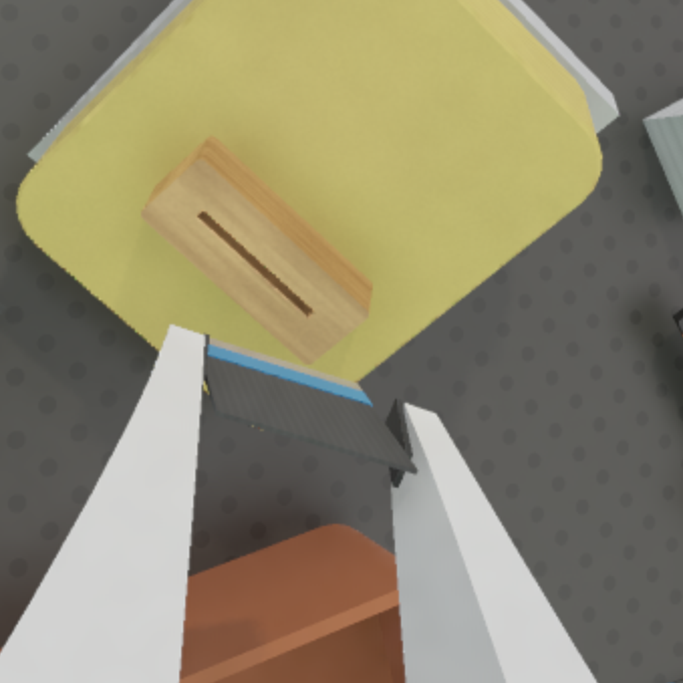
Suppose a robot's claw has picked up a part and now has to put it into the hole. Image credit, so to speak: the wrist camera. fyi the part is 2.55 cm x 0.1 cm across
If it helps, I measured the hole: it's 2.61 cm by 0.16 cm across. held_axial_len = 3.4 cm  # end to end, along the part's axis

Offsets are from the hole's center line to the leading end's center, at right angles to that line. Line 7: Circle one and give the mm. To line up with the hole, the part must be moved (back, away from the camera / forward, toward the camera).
Back, away from the camera, 3.1 mm

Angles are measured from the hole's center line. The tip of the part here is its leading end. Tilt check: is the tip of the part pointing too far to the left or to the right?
left

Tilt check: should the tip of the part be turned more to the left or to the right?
right

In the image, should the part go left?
Yes

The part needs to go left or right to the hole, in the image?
Left

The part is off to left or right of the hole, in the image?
Right

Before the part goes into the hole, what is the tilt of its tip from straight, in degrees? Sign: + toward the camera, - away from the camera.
-22°

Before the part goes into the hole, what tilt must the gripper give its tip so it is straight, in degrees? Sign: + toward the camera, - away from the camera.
+22°

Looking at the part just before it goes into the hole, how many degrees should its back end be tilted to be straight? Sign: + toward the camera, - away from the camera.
-22°

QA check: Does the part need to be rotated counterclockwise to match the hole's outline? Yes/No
No

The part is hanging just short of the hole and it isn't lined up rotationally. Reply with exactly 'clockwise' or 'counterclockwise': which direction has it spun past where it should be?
counterclockwise

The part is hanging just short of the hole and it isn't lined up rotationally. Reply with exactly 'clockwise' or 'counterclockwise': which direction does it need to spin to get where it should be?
clockwise
